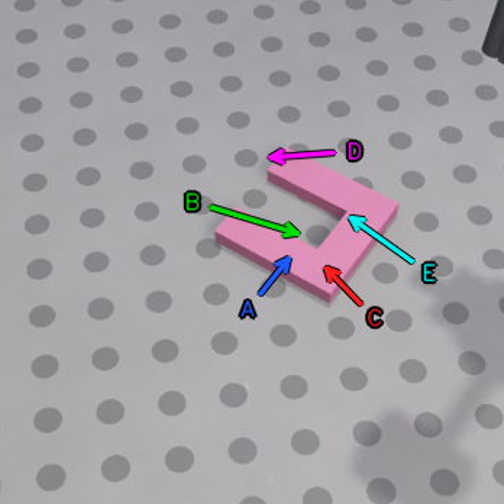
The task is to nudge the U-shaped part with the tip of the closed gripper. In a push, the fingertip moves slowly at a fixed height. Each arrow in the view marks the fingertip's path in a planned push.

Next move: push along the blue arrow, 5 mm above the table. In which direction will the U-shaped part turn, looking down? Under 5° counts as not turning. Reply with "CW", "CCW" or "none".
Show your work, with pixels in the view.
The push goes from (260, 293) to (288, 258).
In the view, it goes mostly up.
The center of mass is at (314, 225).
The push's line passes through the center of mass.
Pushing up, through the center of mass, slides it with almost no turn.
Answer: none
